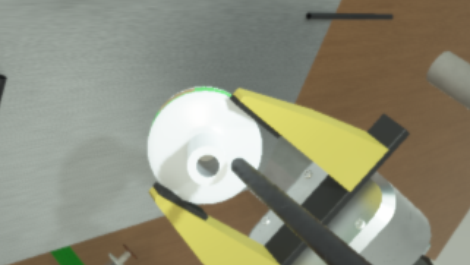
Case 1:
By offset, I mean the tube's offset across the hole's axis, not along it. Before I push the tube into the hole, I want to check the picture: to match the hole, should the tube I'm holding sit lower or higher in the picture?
lower
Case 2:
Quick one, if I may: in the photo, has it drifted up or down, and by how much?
Up, 1.2 mm
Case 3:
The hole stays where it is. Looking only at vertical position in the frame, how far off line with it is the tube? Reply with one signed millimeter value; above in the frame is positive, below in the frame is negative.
+1.2 mm
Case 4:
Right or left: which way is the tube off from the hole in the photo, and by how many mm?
Right, 11.2 mm
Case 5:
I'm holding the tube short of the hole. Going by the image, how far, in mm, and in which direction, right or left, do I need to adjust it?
11.2 mm, left
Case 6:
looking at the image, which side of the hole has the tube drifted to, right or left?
right
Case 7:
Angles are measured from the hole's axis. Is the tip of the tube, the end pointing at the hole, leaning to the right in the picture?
No
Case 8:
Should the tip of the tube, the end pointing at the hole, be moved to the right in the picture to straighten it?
Yes
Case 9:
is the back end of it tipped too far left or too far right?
right
